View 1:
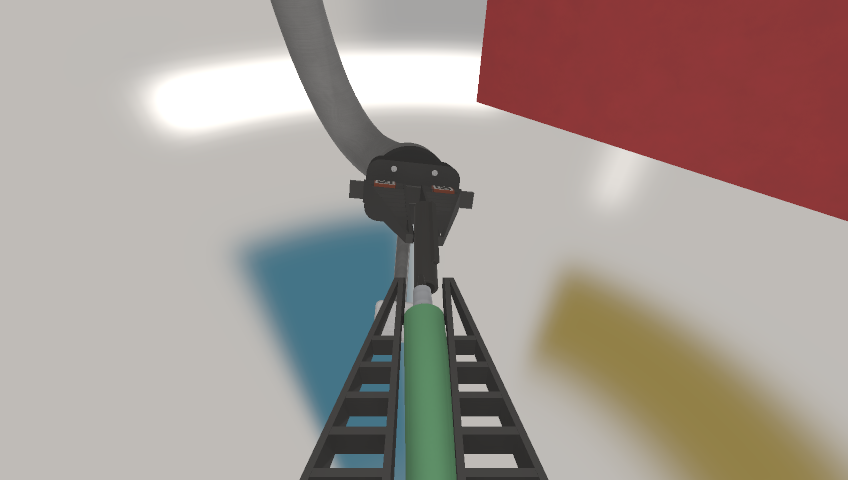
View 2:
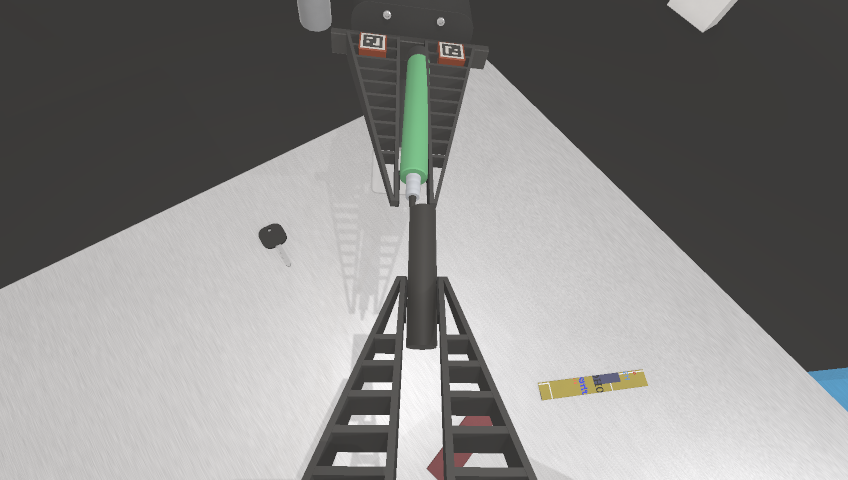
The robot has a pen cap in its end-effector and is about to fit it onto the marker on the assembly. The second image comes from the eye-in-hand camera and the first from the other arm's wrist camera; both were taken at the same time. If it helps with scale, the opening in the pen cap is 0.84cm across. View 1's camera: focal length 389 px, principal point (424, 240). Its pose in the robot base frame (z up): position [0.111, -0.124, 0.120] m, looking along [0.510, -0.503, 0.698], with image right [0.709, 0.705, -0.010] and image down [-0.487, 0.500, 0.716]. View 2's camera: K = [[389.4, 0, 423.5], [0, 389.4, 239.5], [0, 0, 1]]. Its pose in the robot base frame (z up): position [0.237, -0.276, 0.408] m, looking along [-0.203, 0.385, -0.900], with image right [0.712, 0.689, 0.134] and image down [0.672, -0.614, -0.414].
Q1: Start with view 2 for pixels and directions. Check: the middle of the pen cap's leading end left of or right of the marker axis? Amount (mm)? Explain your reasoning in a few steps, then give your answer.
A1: Leading end at (422, 209), marker at (411, 211)
Gap along the axis ≈ 12.5 mm
Pushed straight on, it lands at (423, 186)
Its miss has a component of 10.5 px right
Scale that way ≈ 2.14 px/mm
Offset = 10.5 / 2.14 = 4.9 mm
So: right, 4.9 mm
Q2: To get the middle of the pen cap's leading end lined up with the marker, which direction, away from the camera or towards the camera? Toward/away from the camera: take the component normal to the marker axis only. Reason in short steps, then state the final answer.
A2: Leading end at (422, 209), marker at (411, 211)
Gap along the axis ≈ 12.5 mm
Pushed straight on, it lands at (423, 186)
Its miss has a component of 25.0 px towards the camera
Scale that way ≈ 1.29 px/mm
Offset = 25.0 / 1.29 = 19.4 mm
So: away
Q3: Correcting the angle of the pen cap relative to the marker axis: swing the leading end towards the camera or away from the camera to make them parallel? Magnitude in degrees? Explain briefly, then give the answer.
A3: If it were straight, the pen cap would be seen about 54° from end-on
It's seen about 61° from end-on
Its rear end leans 61 - 54 = 7° away from the camera, so its leading end points towards the camera
So: away, 7 degrees
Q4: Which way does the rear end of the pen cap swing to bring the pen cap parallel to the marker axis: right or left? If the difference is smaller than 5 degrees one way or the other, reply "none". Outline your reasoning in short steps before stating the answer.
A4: Leading end at (422, 209)
50 mm back along its center line: (421, 326)
If it were straight, that would be at (419, 321)
The difference has a component of 2.6 px right
At about 2.7 px/mm, that's 2.6 / 2.7 = 1.0 mm
Its rear end leans asin(1.0 / 50) = 1° that way, so its leading end points left
So: none
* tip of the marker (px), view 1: (421, 276)
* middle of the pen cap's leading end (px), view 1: (426, 288)
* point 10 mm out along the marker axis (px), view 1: (419, 260)
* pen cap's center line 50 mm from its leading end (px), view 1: (424, 217)
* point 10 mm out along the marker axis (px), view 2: (411, 228)
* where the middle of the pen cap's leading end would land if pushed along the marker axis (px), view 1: (427, 308)
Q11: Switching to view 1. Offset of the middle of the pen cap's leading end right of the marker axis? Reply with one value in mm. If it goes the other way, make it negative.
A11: +1.9
